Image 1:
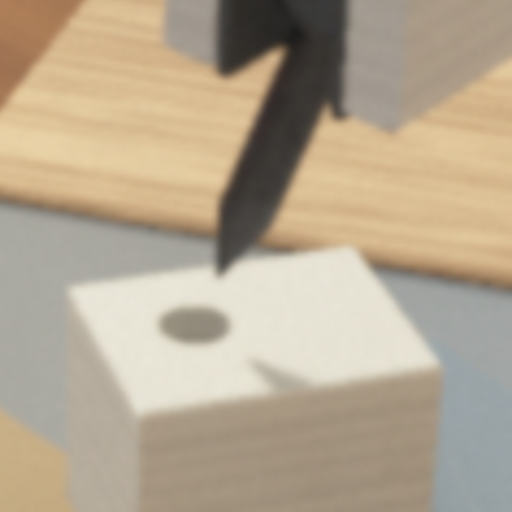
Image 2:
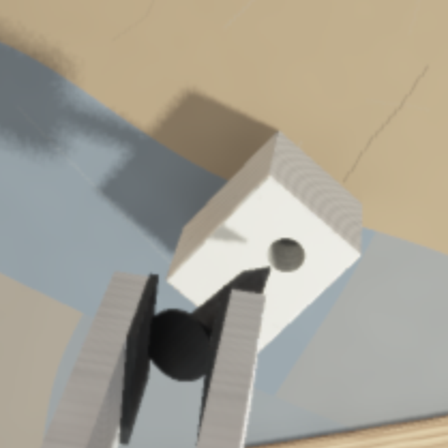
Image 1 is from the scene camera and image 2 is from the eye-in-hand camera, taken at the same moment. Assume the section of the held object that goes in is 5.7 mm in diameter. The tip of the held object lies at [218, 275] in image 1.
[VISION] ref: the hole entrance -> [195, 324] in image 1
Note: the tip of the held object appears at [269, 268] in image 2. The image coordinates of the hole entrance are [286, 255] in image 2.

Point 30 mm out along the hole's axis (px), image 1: [204, 50]
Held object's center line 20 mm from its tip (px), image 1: [284, 125]
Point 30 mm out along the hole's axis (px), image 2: [274, 331]
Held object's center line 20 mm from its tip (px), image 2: [221, 308]
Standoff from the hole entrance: 7 mm
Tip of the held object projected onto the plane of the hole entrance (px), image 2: [272, 252]
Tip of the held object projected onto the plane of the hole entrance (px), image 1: [216, 334]
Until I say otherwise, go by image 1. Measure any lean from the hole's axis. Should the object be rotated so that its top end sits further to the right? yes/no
no
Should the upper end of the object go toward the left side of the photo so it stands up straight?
Yes
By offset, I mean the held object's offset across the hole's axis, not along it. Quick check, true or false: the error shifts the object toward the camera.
True
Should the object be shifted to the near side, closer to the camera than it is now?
No
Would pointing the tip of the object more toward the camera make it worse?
No
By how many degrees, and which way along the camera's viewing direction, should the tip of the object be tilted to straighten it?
13° toward the camera
